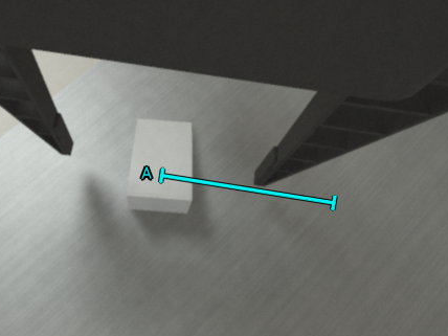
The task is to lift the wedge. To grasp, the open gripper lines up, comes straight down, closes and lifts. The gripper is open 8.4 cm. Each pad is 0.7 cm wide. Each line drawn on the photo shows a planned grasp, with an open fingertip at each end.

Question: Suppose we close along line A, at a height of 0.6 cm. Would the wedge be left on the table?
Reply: Yes.
